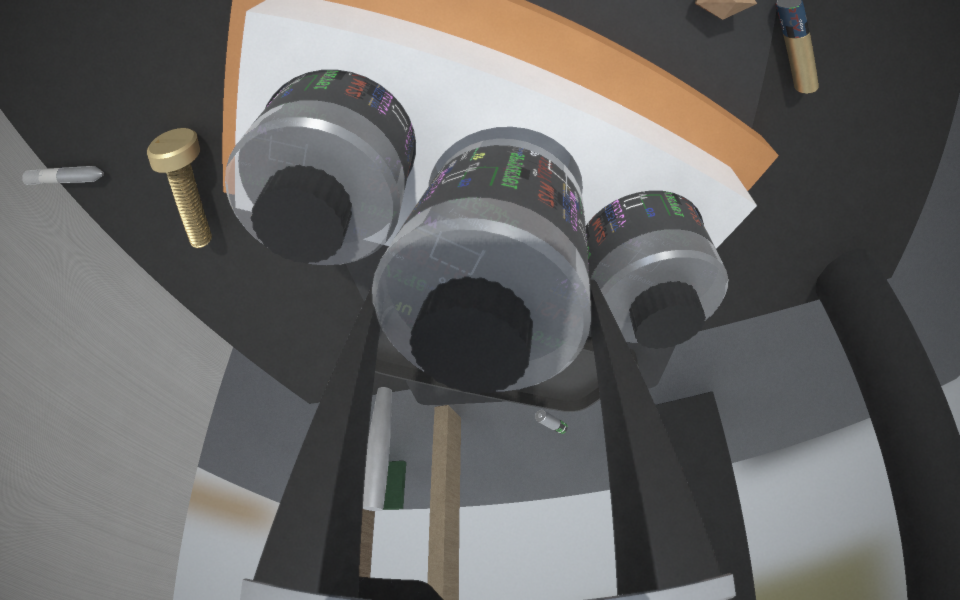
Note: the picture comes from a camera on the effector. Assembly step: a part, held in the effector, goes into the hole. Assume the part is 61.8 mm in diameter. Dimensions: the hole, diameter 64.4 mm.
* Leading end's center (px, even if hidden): (506, 210)
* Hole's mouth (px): (505, 195)
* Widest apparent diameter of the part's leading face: 143 px
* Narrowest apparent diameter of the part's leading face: 126 px
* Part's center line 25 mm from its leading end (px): (498, 242)
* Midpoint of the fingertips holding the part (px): (484, 286)
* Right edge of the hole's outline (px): (582, 190)
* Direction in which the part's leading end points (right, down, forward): [0.17, -0.62, 0.77]
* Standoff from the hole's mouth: 9 mm
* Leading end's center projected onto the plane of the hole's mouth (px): (505, 197)
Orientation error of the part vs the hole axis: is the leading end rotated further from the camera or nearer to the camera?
Further
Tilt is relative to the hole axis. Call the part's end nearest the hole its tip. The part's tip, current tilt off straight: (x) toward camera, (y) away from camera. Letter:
y
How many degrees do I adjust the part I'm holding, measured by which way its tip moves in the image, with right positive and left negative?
-9°
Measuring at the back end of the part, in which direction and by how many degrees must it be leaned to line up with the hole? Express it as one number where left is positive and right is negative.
-9°
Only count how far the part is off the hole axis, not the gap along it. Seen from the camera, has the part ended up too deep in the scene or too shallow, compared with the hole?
Too deep
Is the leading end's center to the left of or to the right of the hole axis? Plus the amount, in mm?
0 mm
